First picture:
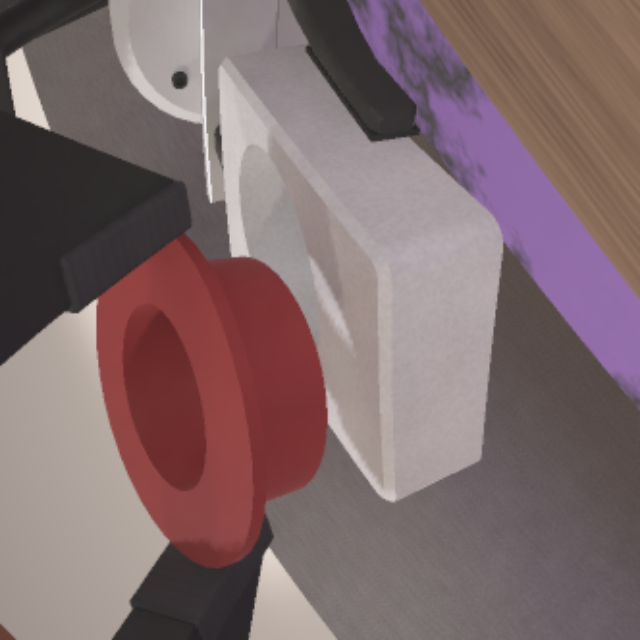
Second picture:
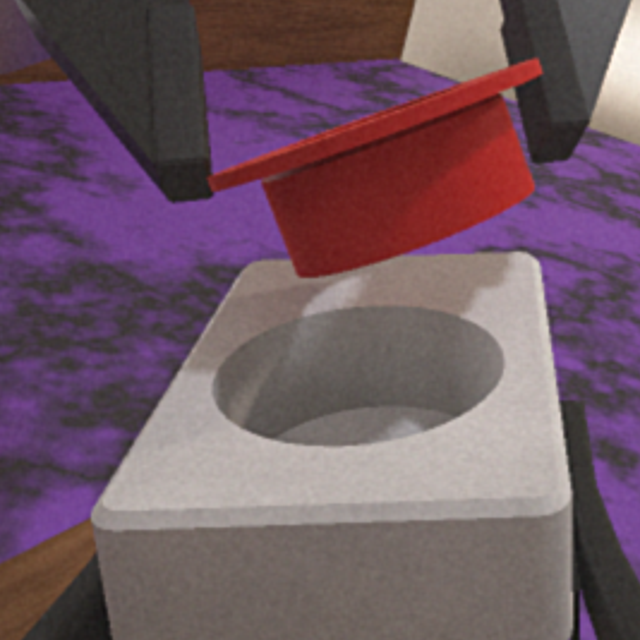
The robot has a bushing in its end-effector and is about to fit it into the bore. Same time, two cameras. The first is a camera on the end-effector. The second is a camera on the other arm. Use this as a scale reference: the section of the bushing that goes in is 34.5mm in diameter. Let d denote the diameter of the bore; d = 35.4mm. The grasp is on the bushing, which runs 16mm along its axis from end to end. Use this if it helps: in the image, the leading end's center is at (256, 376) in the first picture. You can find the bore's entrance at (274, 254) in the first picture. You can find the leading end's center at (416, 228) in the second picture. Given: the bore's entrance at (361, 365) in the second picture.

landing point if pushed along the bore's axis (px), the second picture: (420, 302)
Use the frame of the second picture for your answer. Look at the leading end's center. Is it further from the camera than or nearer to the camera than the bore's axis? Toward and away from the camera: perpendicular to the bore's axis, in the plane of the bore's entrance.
further
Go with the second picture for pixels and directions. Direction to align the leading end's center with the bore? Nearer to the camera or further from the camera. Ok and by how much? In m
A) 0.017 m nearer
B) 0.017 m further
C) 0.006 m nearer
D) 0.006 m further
A
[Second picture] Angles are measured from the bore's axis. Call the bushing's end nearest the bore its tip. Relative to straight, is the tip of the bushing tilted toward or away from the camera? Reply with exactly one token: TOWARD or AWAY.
TOWARD
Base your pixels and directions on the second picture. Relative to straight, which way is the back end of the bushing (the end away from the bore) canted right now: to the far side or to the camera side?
Far side
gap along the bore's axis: 0.011 m
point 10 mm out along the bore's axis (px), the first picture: (218, 270)
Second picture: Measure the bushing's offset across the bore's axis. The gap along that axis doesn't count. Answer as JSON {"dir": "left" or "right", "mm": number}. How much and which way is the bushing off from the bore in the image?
{"dir": "right", "mm": 8}
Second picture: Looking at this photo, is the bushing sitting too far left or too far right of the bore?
It's sitting too far right.
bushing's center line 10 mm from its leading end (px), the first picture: (198, 389)
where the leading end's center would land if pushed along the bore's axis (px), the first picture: (322, 352)
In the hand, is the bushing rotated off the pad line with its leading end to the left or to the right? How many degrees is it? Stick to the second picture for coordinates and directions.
15° right
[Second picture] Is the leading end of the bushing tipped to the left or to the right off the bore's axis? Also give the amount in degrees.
16° right
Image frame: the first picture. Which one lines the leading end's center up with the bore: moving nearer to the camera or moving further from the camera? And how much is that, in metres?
0.009 m further
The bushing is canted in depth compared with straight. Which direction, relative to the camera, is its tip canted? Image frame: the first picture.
Away from the camera
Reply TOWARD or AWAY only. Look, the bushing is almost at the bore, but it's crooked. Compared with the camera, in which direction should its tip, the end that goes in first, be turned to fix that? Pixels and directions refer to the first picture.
TOWARD
